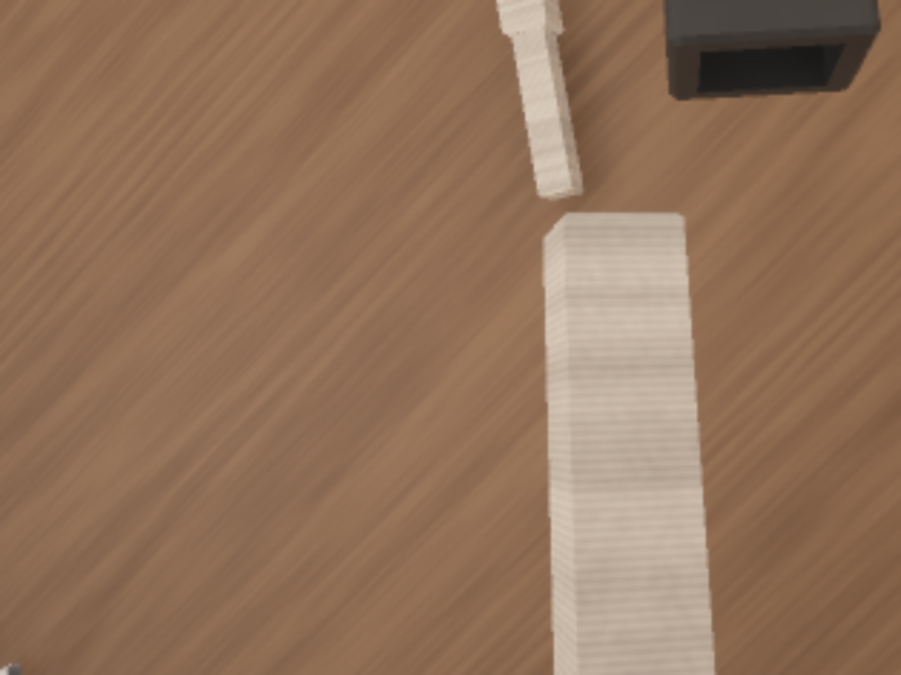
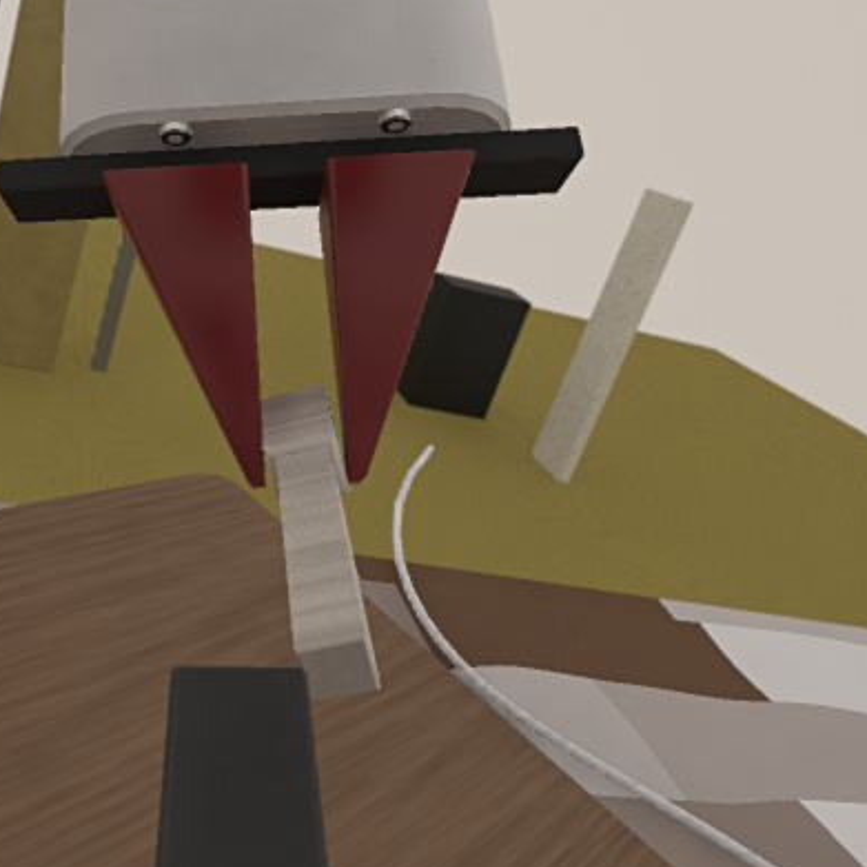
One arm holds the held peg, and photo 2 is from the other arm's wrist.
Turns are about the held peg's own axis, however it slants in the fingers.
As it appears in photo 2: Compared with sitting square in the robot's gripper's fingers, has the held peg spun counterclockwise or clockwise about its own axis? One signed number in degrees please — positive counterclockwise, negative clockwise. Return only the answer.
12
